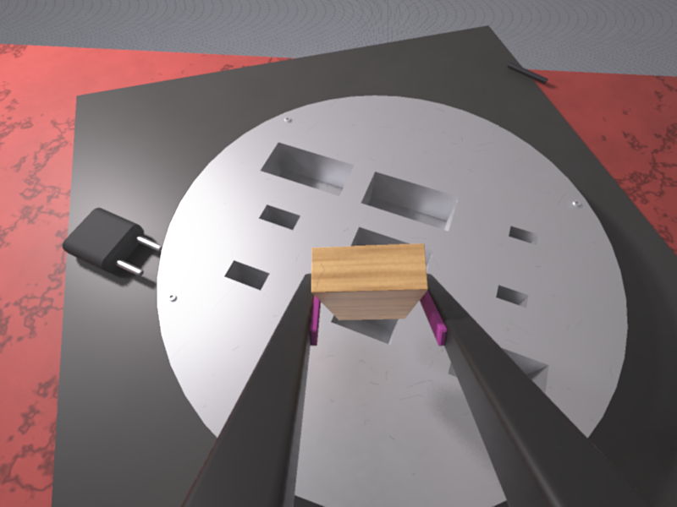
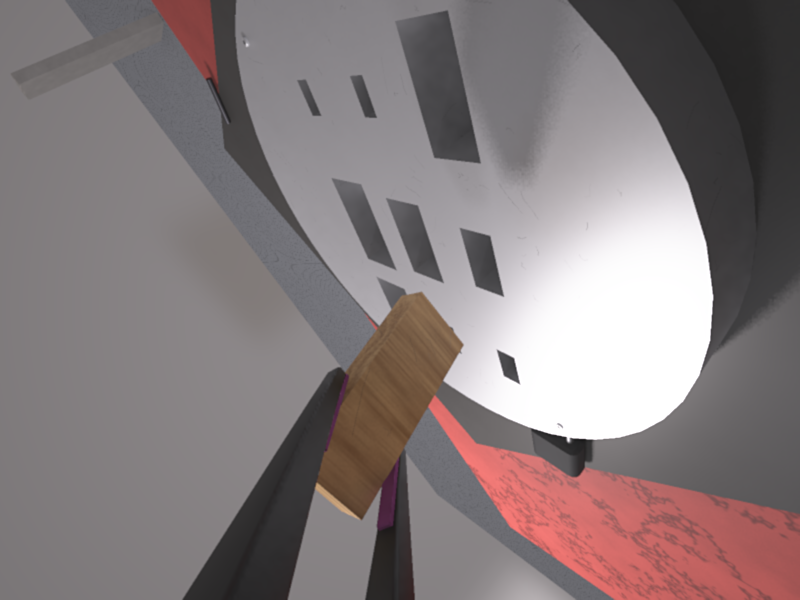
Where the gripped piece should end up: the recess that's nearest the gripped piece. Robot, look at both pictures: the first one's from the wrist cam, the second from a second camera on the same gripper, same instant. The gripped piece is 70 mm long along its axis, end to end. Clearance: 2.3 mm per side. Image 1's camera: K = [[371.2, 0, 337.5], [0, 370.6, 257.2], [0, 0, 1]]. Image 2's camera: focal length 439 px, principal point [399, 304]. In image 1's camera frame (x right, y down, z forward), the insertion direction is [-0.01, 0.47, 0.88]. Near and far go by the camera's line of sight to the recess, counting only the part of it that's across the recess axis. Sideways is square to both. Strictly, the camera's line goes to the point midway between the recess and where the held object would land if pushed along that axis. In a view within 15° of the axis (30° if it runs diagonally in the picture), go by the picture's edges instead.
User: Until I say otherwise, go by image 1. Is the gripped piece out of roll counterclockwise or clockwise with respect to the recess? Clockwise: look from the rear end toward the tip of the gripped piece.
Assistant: Counterclockwise
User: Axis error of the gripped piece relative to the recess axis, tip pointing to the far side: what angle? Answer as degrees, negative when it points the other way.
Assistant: 14.3
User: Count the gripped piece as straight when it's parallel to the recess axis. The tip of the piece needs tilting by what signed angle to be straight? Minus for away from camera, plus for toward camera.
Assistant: +14.3°
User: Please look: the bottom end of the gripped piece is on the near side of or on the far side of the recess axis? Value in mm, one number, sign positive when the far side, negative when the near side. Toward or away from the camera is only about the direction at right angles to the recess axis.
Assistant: -6.2
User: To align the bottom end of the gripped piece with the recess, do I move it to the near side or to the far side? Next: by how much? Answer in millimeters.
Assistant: Far side, 6.2 mm
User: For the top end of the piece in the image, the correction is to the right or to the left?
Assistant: right
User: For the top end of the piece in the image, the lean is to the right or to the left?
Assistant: left
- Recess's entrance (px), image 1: [365, 319]
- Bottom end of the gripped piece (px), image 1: [371, 305]
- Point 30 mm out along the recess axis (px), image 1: [370, 297]
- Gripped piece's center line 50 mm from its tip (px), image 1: [369, 283]
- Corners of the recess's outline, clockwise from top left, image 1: [341, 295], [399, 316], [390, 344], [330, 322]
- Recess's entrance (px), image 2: [482, 263]
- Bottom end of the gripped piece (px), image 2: [433, 320]
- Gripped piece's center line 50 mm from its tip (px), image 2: [358, 433]
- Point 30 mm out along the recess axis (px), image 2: [434, 308]
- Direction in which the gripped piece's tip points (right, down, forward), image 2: [0.51, -0.69, 0.52]
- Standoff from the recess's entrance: 36.3 mm
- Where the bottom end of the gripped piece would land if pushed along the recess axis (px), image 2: [493, 263]
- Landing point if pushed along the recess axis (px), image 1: [365, 331]
